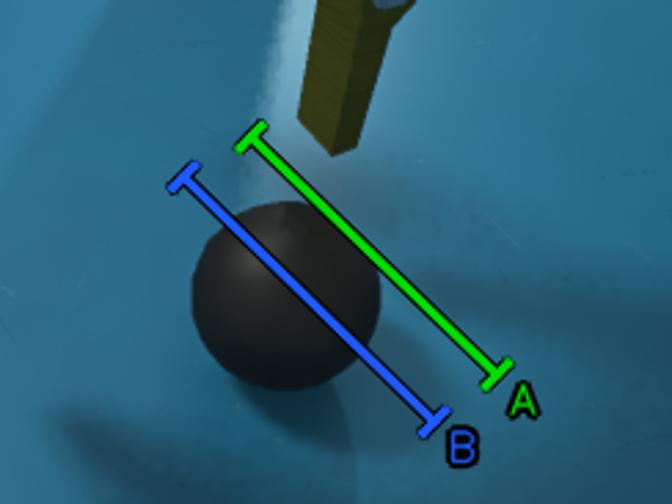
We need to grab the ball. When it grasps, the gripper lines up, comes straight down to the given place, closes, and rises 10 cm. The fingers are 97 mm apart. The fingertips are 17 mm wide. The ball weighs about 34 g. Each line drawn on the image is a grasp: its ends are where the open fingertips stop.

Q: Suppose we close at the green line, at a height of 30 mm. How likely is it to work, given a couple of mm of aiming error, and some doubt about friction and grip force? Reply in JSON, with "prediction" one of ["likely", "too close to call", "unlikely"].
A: {"prediction": "unlikely"}
